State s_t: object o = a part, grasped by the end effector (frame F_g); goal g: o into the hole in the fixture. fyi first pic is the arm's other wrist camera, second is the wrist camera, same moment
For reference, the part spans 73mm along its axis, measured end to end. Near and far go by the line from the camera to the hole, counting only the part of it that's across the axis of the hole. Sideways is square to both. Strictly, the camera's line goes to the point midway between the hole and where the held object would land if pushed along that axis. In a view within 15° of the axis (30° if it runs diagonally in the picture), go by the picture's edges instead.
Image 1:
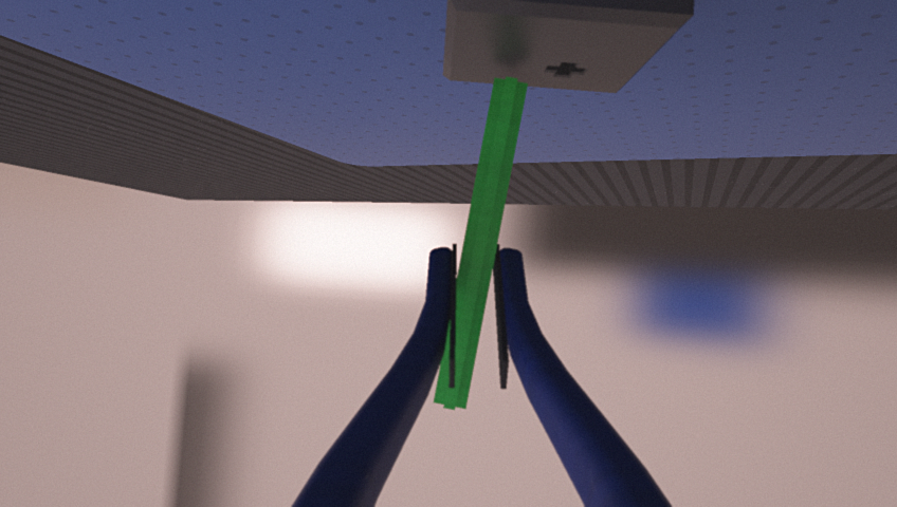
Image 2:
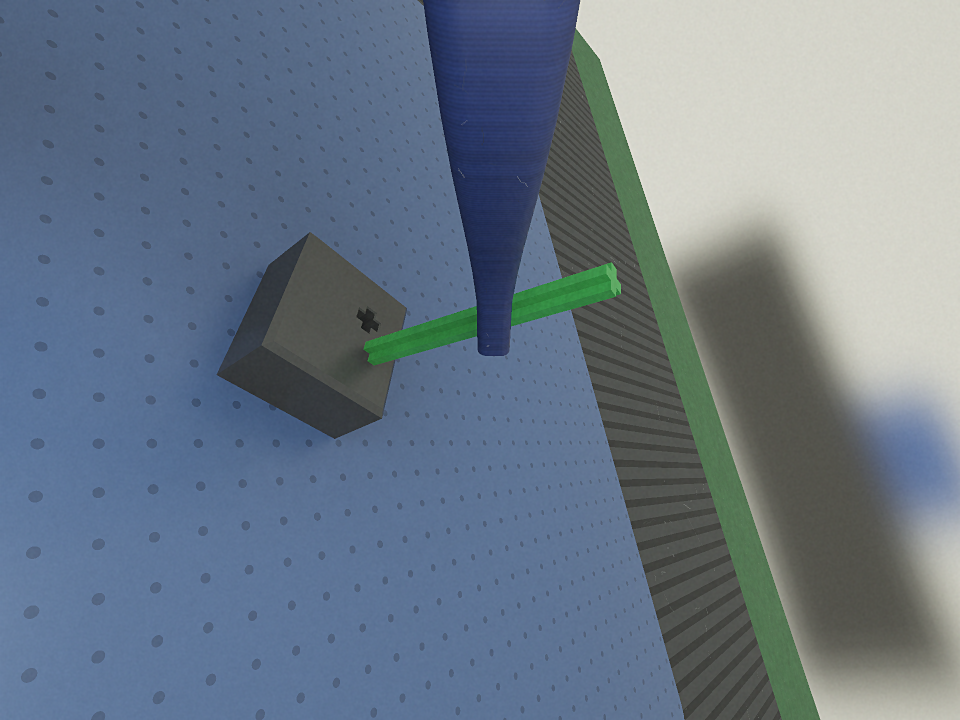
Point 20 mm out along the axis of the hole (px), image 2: (416, 292)
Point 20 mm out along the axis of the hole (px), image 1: (560, 162)
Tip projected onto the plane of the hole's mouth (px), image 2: (368, 355)
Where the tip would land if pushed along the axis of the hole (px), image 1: (511, 71)
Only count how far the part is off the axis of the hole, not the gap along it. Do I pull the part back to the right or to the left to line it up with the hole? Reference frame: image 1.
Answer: right
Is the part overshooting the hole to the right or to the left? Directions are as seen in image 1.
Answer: left
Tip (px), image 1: (510, 82)
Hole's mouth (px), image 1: (565, 70)
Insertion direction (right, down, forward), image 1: [0.07, -1.00, 0.05]
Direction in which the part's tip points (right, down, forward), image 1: [0.18, -0.98, -0.04]
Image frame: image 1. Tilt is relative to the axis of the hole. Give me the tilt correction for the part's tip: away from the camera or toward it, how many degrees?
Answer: Away from the camera, 4°
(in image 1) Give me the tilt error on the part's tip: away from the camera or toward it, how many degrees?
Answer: Toward the camera, 4°
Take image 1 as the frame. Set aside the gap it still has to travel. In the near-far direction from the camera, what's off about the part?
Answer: It's too far from the camera.
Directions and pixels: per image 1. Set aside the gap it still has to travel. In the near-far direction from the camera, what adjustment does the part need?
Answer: Move it nearer the camera.
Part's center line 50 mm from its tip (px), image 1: (468, 305)
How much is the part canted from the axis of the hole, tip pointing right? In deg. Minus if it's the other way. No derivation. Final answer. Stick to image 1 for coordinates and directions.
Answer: 7
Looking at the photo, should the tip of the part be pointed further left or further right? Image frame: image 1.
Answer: It should be pointed further left.
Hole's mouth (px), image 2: (369, 320)
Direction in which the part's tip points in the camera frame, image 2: [-0.81, 0.20, 0.55]
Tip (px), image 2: (373, 352)
